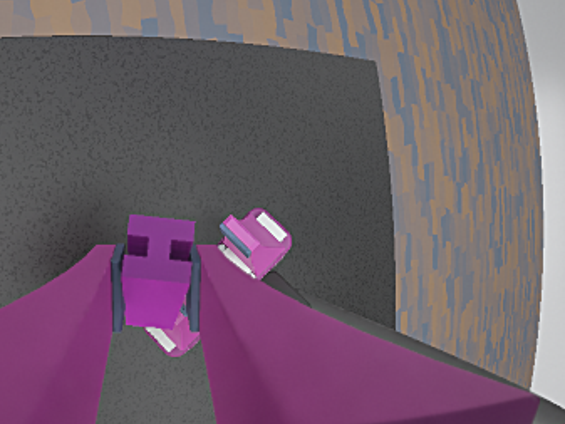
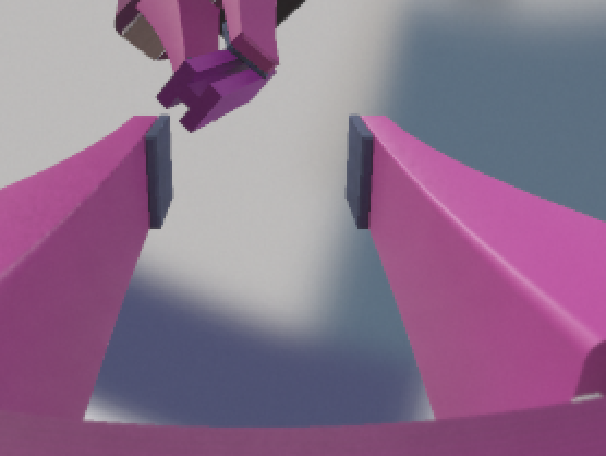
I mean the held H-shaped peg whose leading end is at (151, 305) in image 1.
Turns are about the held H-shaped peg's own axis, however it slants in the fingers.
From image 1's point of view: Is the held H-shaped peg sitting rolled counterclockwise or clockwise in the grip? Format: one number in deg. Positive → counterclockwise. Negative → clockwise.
-6
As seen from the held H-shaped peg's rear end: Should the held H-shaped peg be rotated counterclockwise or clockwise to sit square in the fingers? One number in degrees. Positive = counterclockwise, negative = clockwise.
6
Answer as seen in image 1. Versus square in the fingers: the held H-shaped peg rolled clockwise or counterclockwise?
Clockwise
